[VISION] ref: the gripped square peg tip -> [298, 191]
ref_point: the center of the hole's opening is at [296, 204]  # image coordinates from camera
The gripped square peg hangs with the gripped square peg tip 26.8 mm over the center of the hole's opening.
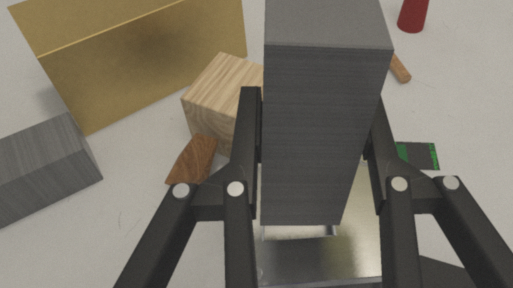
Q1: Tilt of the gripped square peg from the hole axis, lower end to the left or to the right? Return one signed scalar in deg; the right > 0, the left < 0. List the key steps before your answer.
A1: Lower end at [298, 191]
50 mm back along its center line: [309, 116]
If it were straight, that would be at [299, 120]
The difference has a component of 9.4 px to the right
At about 2.81 px/mm, that's 9.4 / 2.81 = 3.3 mm
Its top leans asin(3.3 / 50) = 4° that way, so its lower end points to the left
Final answer: -4
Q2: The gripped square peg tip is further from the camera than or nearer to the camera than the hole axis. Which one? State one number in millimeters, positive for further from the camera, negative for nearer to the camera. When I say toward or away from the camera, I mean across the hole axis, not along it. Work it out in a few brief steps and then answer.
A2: Lower end at [298, 191], hole at [296, 204]
Gap along the axis ≈ 26.8 mm
Pushed straight in, it lands at [297, 219]
Its miss has a component of 14.2 px nearer to the camera
Scale that way ≈ 1.84 px/mm
Offset = 14.2 / 1.84 = 7.7 mm
Final answer: -7.7
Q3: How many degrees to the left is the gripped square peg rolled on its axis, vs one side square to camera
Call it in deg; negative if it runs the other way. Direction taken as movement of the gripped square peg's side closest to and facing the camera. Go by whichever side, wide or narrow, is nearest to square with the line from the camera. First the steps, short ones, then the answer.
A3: Across its lower end, its midline runs from [262, 191] to [334, 191]
Square to the camera, that would run from [262, 186] to [334, 196]
So it's rolled about 9° to the right
Final answer: -9
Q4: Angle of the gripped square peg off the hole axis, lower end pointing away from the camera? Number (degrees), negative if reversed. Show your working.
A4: Lower end at [298, 191]
50 mm back along its center line: [309, 116]
If it were straight, that would be at [299, 120]
The difference has a component of 4.3 px further from the camera
At about 2.16 px/mm, that's 4.3 / 2.16 = 2.0 mm
Its top leans asin(2.0 / 50) = 2° that way, so its lower end points nearer to the camera
Final answer: -2
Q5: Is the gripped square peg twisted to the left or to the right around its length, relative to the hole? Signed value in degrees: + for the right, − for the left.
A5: -2
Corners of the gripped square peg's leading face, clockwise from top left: [262, 161], [330, 162], [337, 224], [261, 225]
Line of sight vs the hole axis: 28°
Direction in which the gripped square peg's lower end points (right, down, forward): [-0.09, 0.69, 0.72]
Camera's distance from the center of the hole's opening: 21.5 cm
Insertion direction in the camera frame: [-0.02, 0.66, 0.75]
